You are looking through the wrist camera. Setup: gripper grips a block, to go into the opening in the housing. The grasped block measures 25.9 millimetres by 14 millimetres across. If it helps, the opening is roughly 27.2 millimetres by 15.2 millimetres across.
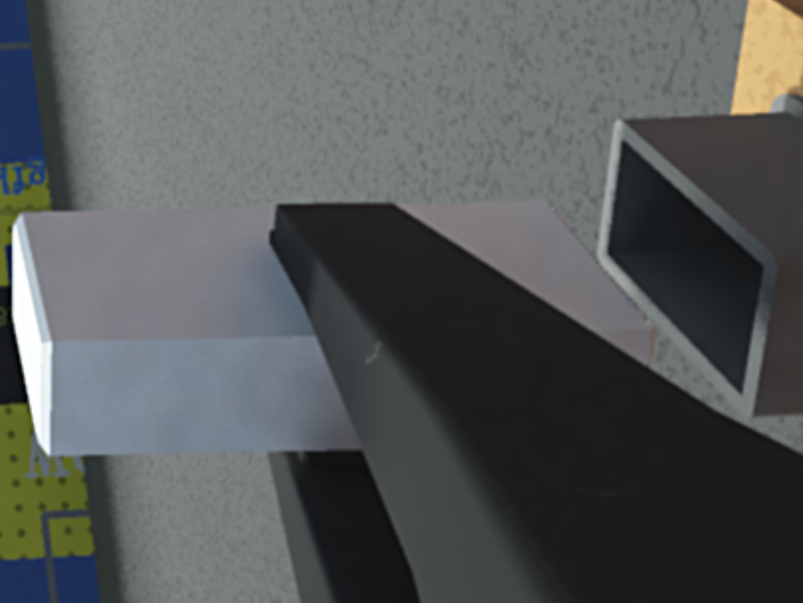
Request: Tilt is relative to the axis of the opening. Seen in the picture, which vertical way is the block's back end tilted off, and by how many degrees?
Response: Up, 2°
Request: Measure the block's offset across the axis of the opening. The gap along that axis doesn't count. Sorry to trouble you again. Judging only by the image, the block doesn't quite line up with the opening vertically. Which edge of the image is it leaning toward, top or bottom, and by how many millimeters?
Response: Bottom, 5.4 mm
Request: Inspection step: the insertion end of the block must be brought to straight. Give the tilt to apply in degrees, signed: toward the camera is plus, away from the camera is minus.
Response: -2°
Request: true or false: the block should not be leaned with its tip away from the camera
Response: false
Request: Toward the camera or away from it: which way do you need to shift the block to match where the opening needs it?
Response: Toward
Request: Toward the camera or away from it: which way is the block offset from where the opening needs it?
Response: Away
